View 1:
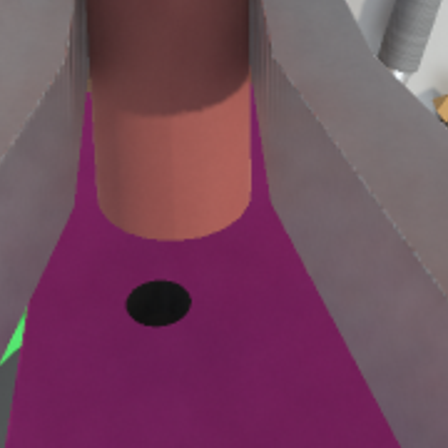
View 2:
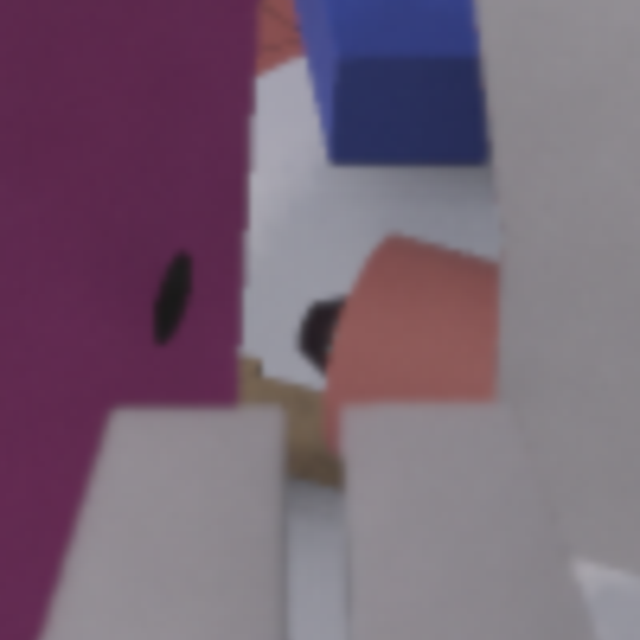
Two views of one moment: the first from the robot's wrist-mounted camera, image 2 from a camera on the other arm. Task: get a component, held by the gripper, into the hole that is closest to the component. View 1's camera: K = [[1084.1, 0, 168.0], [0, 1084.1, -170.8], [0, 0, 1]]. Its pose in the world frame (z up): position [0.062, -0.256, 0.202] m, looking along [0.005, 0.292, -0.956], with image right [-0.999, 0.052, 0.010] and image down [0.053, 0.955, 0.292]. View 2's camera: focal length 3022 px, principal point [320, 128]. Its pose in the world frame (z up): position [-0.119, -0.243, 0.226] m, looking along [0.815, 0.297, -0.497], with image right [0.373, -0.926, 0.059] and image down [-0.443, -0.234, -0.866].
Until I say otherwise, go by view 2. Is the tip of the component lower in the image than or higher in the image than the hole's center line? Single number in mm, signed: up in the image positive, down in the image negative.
0.6

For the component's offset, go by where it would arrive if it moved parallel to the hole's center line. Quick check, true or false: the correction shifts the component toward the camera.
False

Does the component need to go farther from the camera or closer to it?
Farther from the camera, by 3.6 mm.

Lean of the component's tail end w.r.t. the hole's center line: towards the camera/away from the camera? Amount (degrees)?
1.0° towards

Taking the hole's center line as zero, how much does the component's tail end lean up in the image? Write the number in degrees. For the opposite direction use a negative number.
-0.7

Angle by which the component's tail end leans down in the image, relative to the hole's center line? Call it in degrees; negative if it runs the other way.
0.7
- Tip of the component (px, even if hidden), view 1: [175, 226]
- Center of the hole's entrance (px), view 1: [158, 302]
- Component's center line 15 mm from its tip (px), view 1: [171, 110]
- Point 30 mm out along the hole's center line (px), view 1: [143, 79]
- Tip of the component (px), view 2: [308, 327]
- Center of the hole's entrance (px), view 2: [173, 298]
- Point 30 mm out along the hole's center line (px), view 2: [531, 396]
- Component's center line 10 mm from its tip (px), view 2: [428, 362]
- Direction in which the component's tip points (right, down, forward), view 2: [-0.92, -0.24, 0.31]
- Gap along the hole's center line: 12.5 mm
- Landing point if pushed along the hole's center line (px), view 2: [160, 287]
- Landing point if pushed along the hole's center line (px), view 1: [180, 317]
